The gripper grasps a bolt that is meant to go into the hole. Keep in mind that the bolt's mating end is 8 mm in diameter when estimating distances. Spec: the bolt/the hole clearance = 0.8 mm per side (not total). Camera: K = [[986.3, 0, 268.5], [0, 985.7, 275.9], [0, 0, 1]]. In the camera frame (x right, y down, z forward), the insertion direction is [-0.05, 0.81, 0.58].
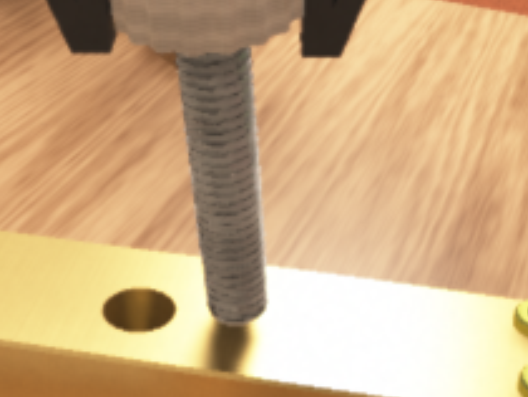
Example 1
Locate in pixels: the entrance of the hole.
(139, 309)
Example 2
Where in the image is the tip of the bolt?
(238, 305)
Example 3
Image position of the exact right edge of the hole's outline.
(176, 309)
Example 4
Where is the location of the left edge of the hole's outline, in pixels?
(102, 309)
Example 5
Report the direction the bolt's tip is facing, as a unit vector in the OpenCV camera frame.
[0.05, 0.74, 0.67]
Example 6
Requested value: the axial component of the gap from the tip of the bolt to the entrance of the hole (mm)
2.1 mm
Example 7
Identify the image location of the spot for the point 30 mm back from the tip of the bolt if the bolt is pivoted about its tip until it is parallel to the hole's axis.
(247, 85)
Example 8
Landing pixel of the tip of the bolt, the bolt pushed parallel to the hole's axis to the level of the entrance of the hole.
(237, 318)
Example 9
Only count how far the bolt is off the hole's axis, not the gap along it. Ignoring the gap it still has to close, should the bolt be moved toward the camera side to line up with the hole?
No
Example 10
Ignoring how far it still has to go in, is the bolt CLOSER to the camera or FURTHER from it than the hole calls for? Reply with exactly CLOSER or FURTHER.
CLOSER
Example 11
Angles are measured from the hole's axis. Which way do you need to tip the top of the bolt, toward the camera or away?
away
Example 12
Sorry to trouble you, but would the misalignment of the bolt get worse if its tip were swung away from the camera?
Yes
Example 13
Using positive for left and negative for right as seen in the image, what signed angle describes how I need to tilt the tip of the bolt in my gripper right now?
6°
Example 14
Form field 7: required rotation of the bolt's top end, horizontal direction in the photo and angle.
Right, 6°
